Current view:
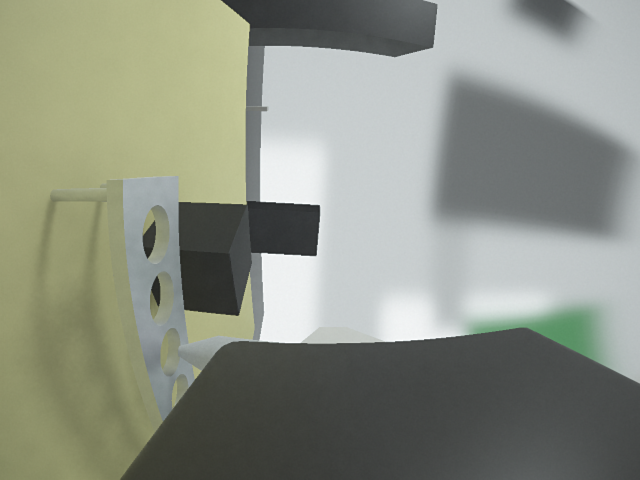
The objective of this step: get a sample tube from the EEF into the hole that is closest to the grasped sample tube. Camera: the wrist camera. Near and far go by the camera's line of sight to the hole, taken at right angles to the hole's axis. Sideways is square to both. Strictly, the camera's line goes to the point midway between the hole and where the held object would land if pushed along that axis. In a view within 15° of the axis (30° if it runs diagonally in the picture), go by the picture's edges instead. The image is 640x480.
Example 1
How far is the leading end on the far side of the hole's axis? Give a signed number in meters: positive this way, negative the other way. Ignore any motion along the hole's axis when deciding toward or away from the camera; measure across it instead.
0.000
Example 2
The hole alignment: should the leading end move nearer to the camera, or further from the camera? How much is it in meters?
0.000 m
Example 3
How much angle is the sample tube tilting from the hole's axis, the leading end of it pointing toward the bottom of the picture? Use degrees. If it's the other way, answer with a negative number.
-1
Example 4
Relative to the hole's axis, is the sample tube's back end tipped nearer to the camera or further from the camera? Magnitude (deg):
further, 4 degrees
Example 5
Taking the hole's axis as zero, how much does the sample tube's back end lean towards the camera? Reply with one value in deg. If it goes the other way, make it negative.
-4
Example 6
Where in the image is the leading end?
x=179, y=351
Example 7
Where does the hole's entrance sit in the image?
x=171, y=352
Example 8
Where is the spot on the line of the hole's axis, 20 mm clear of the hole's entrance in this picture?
x=209, y=358
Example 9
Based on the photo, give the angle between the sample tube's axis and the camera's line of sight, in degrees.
71 degrees
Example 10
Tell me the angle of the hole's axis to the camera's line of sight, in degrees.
66 degrees
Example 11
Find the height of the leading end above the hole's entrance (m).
0.004 m
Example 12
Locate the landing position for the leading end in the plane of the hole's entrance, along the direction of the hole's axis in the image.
x=171, y=349
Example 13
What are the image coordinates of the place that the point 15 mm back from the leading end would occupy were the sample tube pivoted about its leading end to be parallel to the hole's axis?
x=208, y=355
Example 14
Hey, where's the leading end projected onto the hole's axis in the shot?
x=179, y=353
